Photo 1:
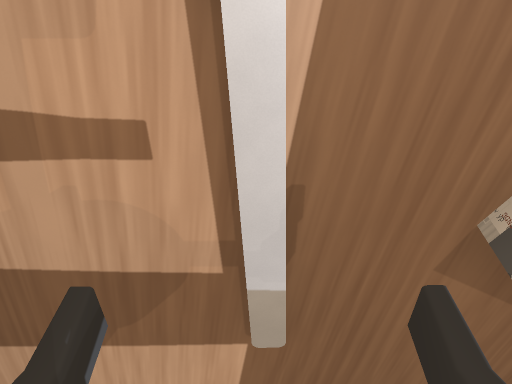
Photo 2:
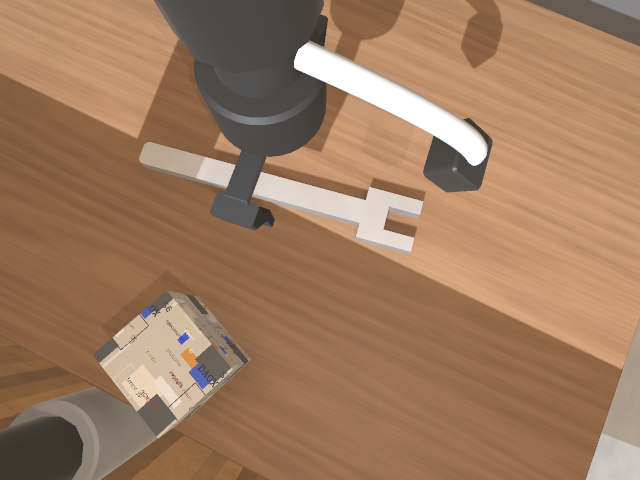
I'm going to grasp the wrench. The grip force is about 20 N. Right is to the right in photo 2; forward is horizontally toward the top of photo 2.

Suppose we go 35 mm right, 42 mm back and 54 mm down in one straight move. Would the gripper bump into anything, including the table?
No.
